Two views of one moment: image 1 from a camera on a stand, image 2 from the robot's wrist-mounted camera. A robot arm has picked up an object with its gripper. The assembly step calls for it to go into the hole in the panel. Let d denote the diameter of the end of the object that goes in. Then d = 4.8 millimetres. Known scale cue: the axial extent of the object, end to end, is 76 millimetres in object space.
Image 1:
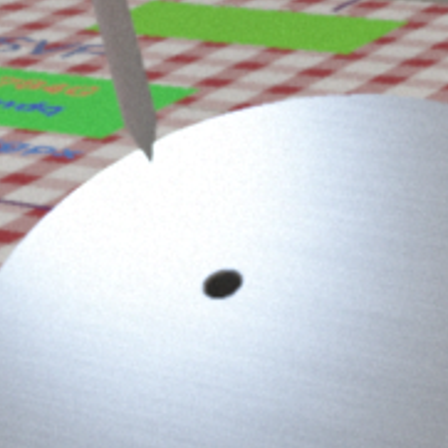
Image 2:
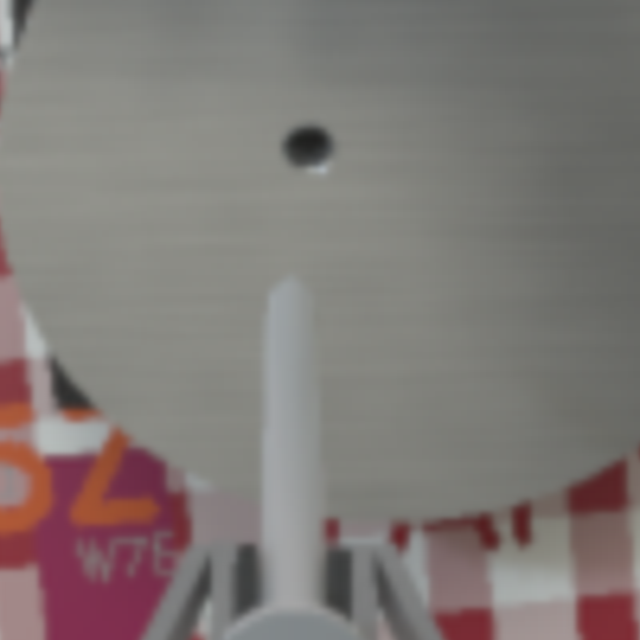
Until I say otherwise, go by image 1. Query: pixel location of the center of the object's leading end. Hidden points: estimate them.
x=151, y=162

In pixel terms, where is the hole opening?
x=222, y=283

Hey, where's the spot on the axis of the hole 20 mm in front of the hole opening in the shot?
x=186, y=193

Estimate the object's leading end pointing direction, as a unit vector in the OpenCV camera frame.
[0.32, 0.78, 0.54]

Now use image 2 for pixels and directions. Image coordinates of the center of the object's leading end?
x=291, y=279

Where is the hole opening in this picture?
x=308, y=149

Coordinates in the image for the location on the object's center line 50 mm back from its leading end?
x=292, y=498

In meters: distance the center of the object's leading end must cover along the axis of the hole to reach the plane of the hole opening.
0.0280 m

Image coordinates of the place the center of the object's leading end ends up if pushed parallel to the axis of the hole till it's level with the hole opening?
x=289, y=163

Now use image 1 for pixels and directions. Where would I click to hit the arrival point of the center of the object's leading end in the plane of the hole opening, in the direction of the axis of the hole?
x=203, y=289

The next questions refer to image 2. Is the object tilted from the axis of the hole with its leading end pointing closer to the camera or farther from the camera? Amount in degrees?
Farther, 9.2°

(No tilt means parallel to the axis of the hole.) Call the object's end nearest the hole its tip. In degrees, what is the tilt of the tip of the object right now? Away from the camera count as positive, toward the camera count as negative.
+9.2°

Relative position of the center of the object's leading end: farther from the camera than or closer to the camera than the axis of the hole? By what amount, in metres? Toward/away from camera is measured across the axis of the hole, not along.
Farther, 0.0018 m

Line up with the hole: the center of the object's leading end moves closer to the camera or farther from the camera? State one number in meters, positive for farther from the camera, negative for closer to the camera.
-0.0018
